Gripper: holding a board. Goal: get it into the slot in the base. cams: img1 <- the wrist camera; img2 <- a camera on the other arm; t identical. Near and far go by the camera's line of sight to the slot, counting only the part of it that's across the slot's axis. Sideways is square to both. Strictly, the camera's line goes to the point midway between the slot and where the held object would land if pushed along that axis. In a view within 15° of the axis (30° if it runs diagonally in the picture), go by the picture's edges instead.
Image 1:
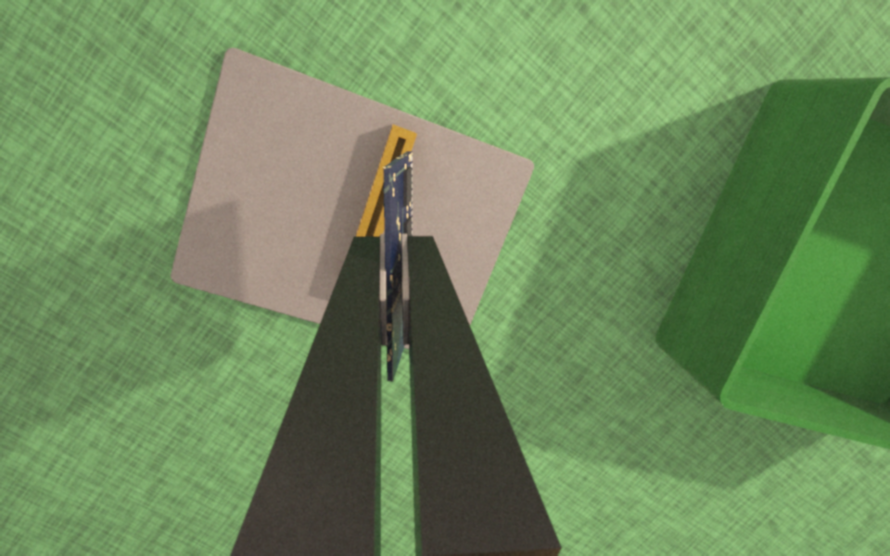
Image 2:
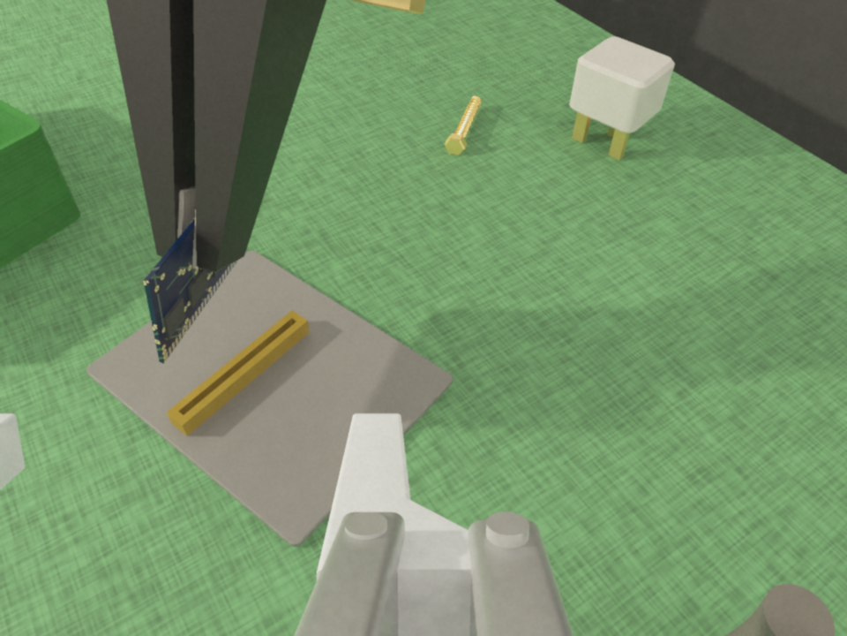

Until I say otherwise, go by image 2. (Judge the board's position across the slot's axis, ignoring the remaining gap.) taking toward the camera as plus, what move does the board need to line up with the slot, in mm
+8.6 mm

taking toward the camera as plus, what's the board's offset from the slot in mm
-8.6 mm

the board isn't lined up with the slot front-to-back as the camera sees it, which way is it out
back, away from the camera

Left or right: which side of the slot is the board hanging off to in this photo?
left

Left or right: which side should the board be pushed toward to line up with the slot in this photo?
right

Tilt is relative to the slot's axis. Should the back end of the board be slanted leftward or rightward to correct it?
It should be slanted leftward.

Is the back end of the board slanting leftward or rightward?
It slants rightward.

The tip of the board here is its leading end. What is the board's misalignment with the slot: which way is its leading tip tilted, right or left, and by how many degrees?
Left, 7 degrees

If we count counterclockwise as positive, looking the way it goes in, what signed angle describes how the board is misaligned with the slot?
20°

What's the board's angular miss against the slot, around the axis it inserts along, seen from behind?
20 degrees counterclockwise

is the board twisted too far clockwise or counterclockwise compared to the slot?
counterclockwise

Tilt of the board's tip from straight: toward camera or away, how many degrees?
Away, 8°

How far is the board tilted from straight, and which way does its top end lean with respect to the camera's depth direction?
8 degrees, top end toward the camera
